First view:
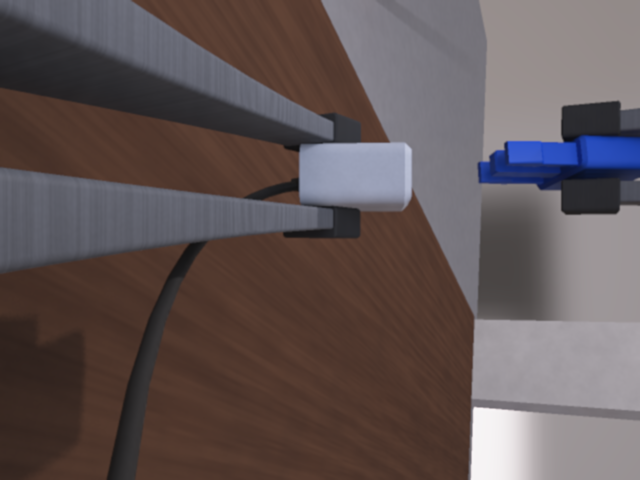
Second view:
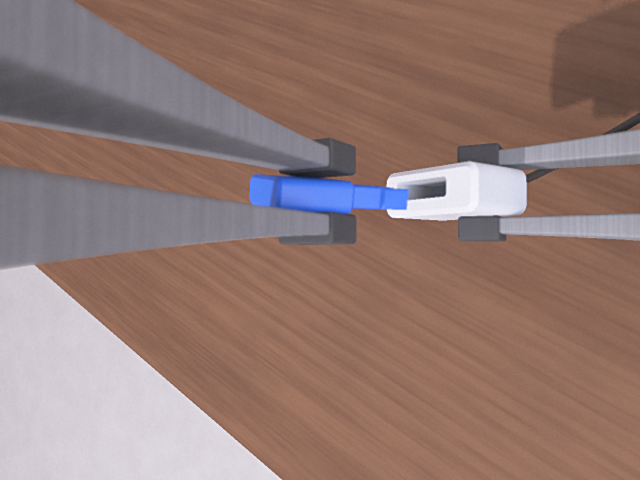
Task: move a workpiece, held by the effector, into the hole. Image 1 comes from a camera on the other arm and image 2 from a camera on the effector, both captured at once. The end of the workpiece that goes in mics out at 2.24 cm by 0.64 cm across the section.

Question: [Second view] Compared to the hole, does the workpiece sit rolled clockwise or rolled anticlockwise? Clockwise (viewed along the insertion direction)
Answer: clockwise
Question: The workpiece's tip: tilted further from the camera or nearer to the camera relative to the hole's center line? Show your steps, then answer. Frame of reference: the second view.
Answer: If it were straight, the workpiece would be seen about 45° from end-on
It's seen about 59° from end-on
Its rear end leans 59 - 45 = 14° further from the camera, so its tip points nearer to the camera
=> nearer
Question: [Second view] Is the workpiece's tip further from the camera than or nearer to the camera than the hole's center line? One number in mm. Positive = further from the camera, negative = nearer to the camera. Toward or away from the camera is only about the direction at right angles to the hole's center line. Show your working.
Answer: The second view: tip at [390, 197], hole at [420, 189]
The first view: tip at [492, 163], hole at [408, 184]
Let g be the gap along the axis, d the offset away from the second view's camera, and s the offset downward in the second view
s ≈ 3.6 mm
In the second view it looks 9.0 mm out along the axis: 0.67 g + 0.75 d - 0.01 s = 9.0
In the first view it looks 23.4 mm out along the axis: 1.0 g - 0.04 d - 0.01 s = 23.4
Solving: g = 23.1 mm, d = -8.6 mm
=> -8.6
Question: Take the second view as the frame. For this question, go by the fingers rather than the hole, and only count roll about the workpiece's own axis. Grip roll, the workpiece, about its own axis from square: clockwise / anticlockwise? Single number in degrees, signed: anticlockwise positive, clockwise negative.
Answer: -10
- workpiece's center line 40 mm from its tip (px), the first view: [622, 166]
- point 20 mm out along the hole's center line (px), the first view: [476, 183]
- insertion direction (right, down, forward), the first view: [-0.99, -0.01, 0.12]
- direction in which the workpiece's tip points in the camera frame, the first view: [-0.99, 0.00, -0.13]
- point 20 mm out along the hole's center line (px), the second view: [380, 185]
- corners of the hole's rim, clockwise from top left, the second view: [396, 182], [446, 175], [446, 196], [396, 201]
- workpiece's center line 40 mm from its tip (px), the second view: [272, 192]
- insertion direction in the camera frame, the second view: [0.78, 0.02, 0.62]
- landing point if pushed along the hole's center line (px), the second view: [437, 201]
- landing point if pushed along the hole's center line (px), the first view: [409, 164]
